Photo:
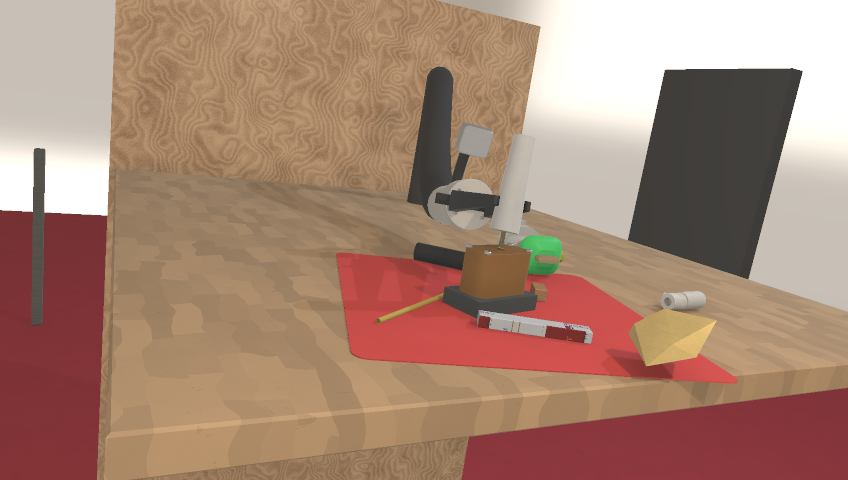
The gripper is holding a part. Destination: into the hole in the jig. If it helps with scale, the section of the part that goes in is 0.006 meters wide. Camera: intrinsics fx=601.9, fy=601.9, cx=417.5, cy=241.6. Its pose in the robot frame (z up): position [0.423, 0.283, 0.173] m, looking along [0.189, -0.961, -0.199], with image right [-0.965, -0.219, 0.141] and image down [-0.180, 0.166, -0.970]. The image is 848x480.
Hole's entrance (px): (501, 249)
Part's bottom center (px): (500, 248)
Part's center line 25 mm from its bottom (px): (505, 223)
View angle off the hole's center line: 79°
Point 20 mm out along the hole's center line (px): (504, 229)
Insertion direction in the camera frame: [-0.14, 0.97, 0.20]
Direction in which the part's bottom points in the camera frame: [-0.22, 0.98, 0.00]
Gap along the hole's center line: 0.7 mm
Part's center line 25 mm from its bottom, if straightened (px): (504, 223)
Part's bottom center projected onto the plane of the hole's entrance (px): (500, 248)
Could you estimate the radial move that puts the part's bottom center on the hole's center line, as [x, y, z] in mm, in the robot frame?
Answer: [-1.3, 3.0, 0.0]
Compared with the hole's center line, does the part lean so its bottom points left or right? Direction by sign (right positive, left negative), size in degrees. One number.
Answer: -3
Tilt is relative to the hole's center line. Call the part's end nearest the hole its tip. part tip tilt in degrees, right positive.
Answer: -3
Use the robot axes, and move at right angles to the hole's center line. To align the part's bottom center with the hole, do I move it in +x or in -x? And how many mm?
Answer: 1.3 mm -x
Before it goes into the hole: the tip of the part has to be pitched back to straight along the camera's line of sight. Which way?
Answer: Away from the lens
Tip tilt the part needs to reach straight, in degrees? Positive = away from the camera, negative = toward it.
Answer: +12°
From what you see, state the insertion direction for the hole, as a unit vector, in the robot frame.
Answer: [0.00, 0.00, -1.00]
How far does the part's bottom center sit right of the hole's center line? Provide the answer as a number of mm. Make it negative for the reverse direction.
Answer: -1.2
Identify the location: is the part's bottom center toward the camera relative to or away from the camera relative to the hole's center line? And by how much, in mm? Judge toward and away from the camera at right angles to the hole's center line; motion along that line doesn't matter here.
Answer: Can't tell exactly from this view: probably between 7.0 mm toward and 15.0 mm away. I'd look again from closer, or from another side.
